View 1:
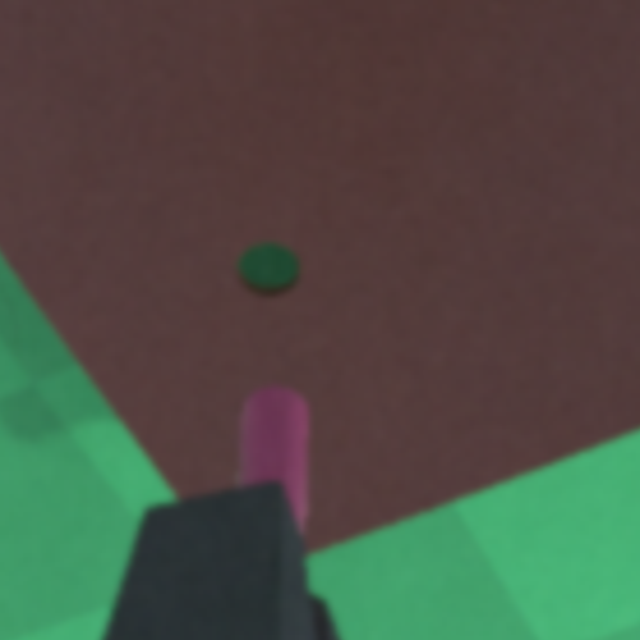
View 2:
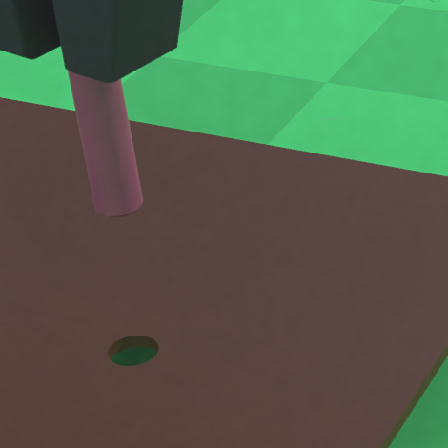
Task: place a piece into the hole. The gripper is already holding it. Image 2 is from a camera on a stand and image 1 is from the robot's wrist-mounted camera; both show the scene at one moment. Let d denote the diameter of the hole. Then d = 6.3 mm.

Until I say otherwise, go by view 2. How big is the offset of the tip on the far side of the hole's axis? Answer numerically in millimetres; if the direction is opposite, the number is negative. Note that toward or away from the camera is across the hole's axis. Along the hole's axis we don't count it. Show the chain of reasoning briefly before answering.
View 2: tip at (119, 207), hole at (133, 350)
View 1: tip at (275, 407), hole at (268, 270)
Let g be the gap along the axis, d the offset away from view 2's camera, and s the offset to the right in view 2
s ≈ 1.0 mm
In view 2 it looks 16.6 mm out along the axis: 0.82 g + 0.58 d = 16.6
In view 1 it looks 12.0 mm out along the axis: 0.55 g - 0.74 d + 0.37 s = 12.0
Solving: g = 20.6 mm, d = -0.4 mm
Answer: -0.4

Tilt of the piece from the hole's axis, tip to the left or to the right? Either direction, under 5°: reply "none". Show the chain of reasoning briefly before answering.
Tip at (119, 207)
10 mm back along its center line: (105, 133)
If it were straight, that would be at (108, 132)
The difference has a component of 2.6 px to the left
At about 9.03 px/mm, that's 2.6 / 9.03 = 0.3 mm
Its tail end leans asin(0.3 / 10) = 2° that way, so its tip points to the right
Answer: none

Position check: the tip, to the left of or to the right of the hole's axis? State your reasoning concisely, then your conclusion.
Tip at (119, 207), hole at (133, 350)
Gap along the axis ≈ 20.6 mm
Pushed straight in, it lands at (141, 350)
Its miss has a component of 8.5 px to the right
Scale that way ≈ 8.3 px/mm
Offset = 8.5 / 8.3 = 1.0 mm
Answer: Right
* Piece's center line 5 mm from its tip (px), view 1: (273, 444)
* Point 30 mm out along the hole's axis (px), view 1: (265, 472)
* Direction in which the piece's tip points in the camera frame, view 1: [0.05, -0.51, 0.86]
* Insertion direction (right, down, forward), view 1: [0.02, -0.52, 0.86]
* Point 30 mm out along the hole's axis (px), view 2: (99, 136)
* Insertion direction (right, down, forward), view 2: [0.02, 0.85, 0.53]
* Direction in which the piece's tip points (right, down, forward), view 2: [0.05, 0.84, 0.54]
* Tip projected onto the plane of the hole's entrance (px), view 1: (276, 276)
